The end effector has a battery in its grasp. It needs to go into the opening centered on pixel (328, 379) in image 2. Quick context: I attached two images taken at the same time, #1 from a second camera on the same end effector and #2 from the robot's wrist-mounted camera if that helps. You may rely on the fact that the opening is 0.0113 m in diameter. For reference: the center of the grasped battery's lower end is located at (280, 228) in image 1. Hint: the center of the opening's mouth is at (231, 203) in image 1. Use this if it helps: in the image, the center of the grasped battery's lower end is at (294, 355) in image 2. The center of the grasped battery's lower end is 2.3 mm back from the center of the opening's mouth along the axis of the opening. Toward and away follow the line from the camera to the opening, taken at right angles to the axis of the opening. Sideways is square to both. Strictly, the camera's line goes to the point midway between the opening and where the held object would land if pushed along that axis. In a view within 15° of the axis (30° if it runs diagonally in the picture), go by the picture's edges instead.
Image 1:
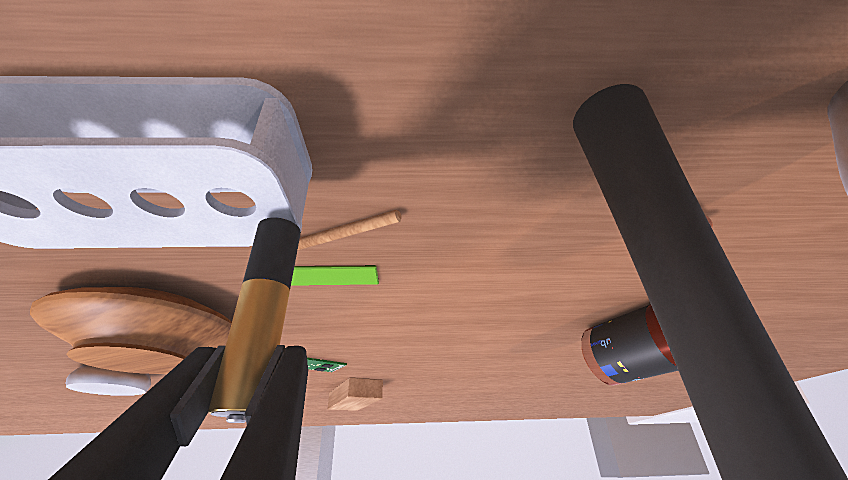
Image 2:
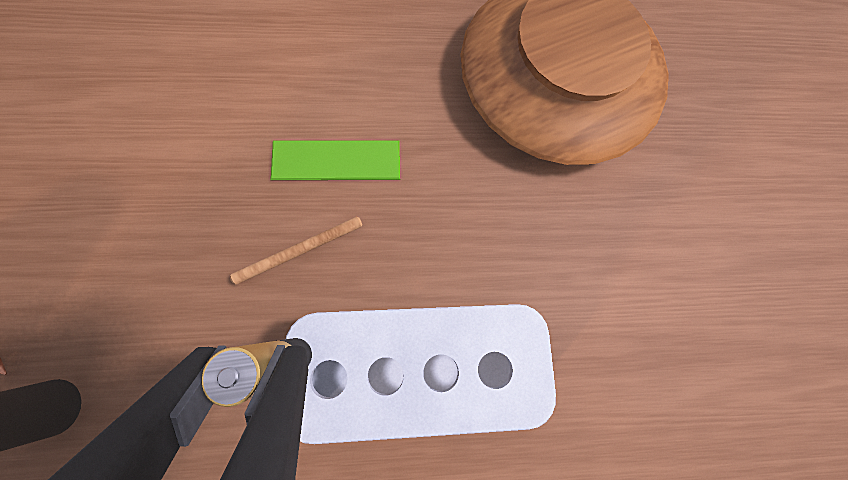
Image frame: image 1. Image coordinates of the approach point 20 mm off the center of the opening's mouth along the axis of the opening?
(207, 276)
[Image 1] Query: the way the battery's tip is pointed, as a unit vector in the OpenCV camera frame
[-0.03, -0.84, 0.53]
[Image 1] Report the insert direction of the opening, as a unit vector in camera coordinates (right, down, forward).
[-0.03, -0.84, 0.54]
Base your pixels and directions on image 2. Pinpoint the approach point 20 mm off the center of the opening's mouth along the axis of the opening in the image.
(314, 392)
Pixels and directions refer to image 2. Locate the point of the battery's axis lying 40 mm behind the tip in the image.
(239, 373)
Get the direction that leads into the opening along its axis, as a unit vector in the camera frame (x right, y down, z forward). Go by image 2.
[-0.07, 0.21, 0.97]
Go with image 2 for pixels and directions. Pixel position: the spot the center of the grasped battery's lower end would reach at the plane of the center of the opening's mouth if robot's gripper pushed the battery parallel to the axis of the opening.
(296, 355)
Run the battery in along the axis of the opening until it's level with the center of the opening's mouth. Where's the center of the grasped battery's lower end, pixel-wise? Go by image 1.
(281, 221)
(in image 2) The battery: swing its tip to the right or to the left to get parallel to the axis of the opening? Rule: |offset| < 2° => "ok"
ok
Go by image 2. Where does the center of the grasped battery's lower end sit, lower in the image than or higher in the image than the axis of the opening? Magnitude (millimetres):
Higher, 7.2 mm
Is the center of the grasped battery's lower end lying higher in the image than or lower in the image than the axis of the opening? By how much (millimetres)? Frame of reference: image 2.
Higher, 7.2 mm
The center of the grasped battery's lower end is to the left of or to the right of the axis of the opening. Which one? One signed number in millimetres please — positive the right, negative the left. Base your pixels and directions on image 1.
12.2
